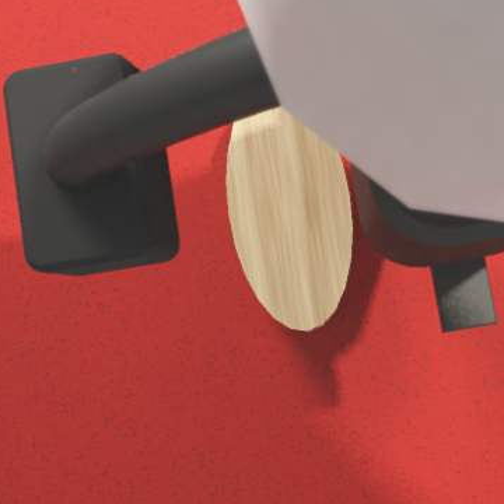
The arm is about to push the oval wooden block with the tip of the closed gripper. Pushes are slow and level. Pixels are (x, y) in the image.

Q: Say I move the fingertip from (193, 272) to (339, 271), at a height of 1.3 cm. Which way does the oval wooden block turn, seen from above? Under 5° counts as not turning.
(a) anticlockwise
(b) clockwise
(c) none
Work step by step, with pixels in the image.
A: In the image, it goes mostly right.
The center of mass is at (291, 211).
The push's line passes below the center of mass.
Pushing right, below the center of mass, turns it counterclockwise.
Answer: a
